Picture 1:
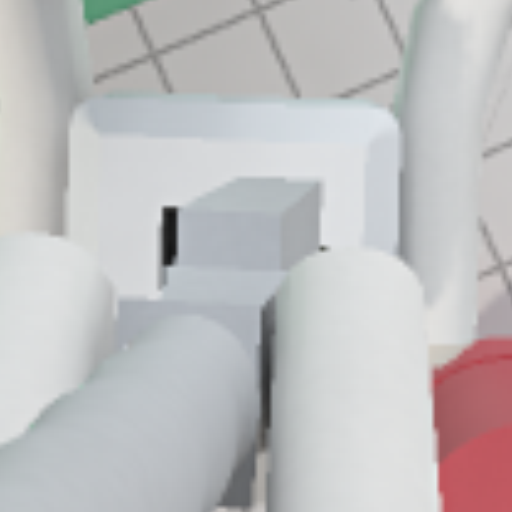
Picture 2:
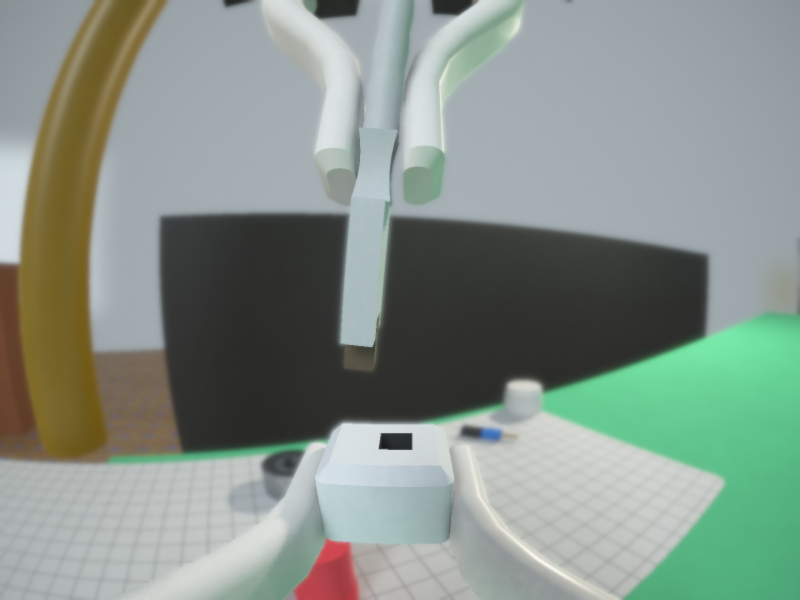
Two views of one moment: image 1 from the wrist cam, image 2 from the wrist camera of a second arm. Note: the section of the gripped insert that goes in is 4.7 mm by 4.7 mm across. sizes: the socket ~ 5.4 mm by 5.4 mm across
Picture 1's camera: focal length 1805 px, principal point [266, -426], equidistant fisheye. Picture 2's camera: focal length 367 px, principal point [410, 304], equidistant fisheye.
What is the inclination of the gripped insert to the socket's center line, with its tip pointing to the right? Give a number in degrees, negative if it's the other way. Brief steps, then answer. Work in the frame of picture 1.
Tip at [286, 284]
50 mm back along its center line: [114, 485]
If it were straight, that would be at [271, 500]
The difference has a component of 157.1 px to the left
At about 32.12 px/mm, that's 157.1 / 32.12 = 4.9 mm
Its tail end leans asin(4.9 / 50) = 6° that way, so its tip points to the right
Final answer: 6
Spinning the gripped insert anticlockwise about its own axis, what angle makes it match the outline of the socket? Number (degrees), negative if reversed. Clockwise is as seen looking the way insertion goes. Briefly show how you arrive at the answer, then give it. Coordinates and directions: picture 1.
Across its tip, its midline runs from [246, 282] to [327, 286]
Matched to the socket, that would run from [246, 282] to [327, 286]
So it's rolled about 0°
Final answer: 0
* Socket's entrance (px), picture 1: [203, 250]
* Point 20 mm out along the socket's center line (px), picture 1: [183, 293]
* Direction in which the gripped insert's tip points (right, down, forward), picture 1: [0.12, 0.26, 0.96]
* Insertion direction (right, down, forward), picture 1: [0.02, 0.25, 0.97]
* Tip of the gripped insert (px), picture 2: [360, 365]
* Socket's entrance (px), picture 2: [395, 441]
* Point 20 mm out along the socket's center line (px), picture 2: [394, 330]
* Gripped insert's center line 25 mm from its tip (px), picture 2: [372, 207]
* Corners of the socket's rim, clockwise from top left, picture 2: [381, 433], [411, 433], [411, 449], [379, 449]
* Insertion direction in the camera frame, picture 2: [0.00, 0.98, 0.18]
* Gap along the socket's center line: 14.2 mm
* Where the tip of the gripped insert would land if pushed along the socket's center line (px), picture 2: [363, 440]
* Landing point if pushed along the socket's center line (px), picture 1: [288, 255]
